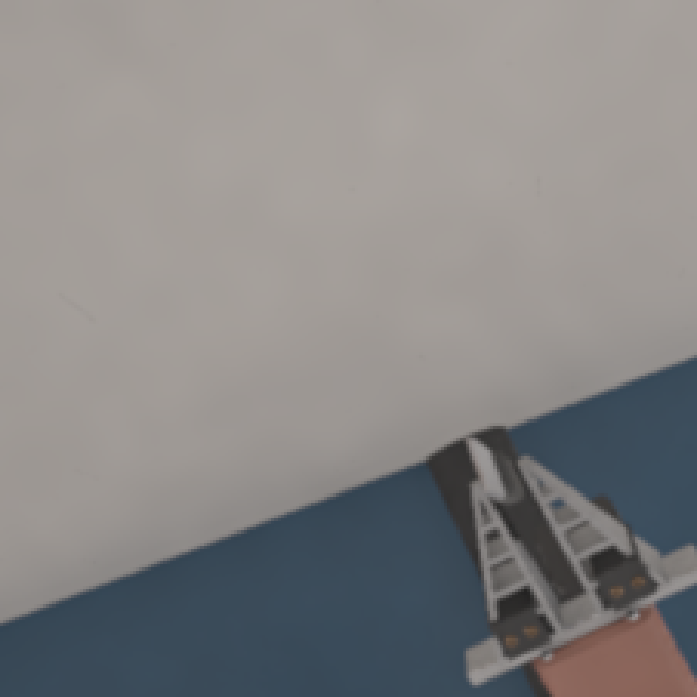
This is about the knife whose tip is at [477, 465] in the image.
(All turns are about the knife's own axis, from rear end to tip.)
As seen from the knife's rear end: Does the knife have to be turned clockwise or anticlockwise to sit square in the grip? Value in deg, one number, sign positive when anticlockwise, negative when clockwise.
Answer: -6
